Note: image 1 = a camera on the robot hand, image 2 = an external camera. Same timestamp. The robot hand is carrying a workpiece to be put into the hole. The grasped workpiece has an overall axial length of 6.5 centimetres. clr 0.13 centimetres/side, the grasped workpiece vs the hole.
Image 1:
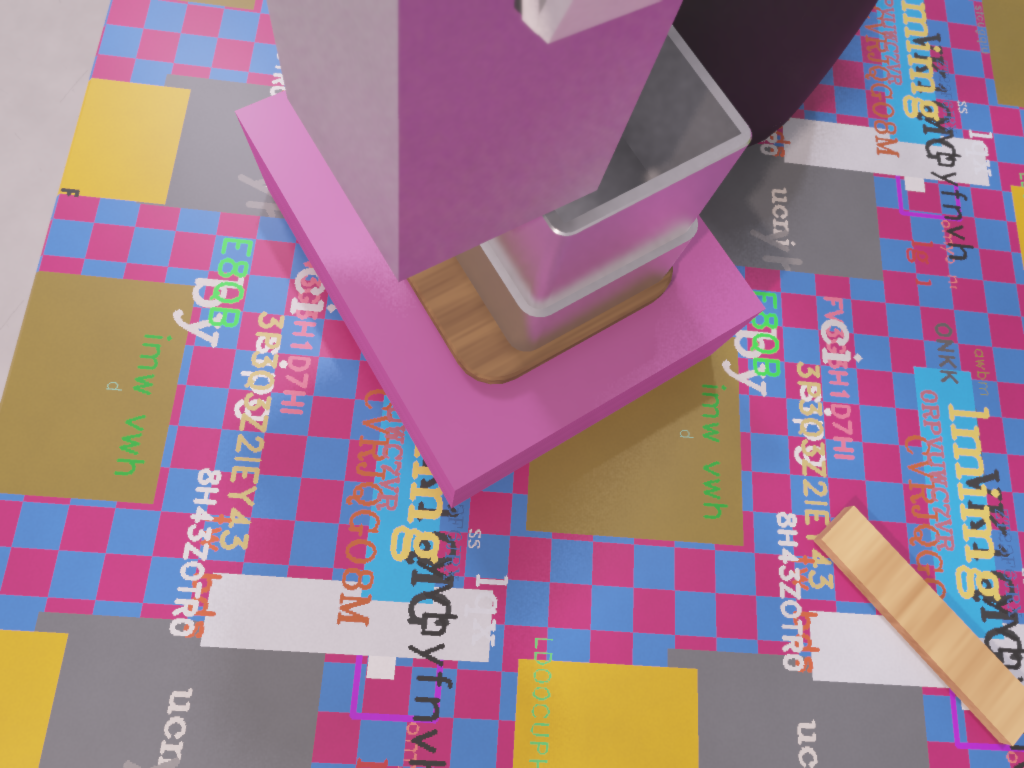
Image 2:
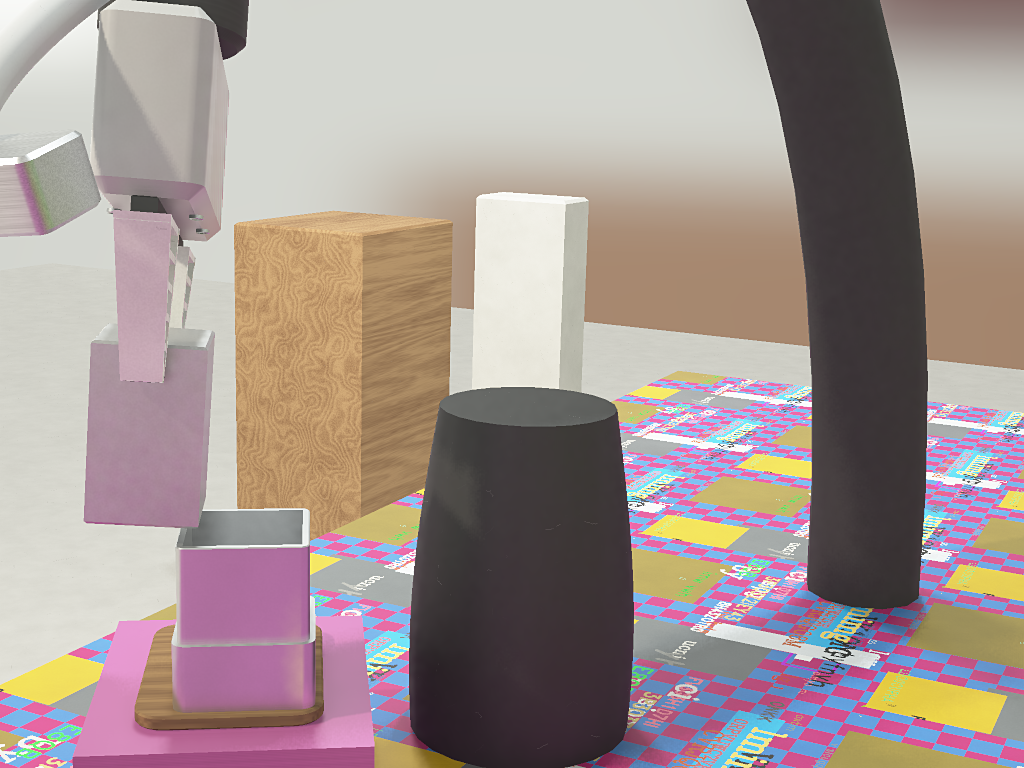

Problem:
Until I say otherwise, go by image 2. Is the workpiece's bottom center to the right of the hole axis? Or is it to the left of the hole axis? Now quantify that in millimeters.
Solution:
Left, 34.8 mm
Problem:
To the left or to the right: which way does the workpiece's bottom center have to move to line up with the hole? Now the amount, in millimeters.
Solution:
Right, 34.8 mm
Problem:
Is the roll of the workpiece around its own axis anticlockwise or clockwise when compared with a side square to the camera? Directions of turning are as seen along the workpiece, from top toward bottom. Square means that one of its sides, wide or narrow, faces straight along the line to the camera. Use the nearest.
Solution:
Clockwise
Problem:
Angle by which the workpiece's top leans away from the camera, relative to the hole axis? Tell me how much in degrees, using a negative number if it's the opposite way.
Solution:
1
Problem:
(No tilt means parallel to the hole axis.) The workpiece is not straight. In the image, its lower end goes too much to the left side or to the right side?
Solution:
left
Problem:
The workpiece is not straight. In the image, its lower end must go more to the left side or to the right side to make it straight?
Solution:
right
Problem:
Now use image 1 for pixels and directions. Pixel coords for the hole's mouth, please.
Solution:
(596, 93)
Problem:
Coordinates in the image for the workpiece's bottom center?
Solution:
(443, 148)
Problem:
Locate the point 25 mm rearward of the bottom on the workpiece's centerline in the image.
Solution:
(454, 35)
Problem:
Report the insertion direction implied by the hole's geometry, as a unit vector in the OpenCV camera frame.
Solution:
[-0.10, 0.27, 0.96]
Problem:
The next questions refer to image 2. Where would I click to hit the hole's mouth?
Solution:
(245, 527)
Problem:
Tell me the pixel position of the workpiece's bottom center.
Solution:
(147, 511)
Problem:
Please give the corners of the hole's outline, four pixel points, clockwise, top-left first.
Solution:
(191, 511), (302, 509), (302, 544), (182, 546)
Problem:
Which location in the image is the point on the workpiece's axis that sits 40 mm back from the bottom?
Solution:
(152, 403)
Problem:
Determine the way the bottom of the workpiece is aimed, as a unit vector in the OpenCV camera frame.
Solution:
[-0.09, 0.98, 0.18]
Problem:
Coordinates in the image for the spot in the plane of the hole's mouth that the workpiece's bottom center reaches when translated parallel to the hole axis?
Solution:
(147, 529)
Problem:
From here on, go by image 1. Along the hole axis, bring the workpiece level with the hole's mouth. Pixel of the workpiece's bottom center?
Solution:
(443, 170)
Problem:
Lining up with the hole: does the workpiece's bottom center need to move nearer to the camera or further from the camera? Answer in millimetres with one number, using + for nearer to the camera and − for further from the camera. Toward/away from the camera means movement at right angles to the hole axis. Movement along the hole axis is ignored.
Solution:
-23.6
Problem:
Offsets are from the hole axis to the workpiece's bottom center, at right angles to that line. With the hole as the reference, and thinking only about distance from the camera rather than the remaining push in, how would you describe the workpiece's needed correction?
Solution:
Further from the camera
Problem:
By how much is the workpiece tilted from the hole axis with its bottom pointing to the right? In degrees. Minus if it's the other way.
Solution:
-2
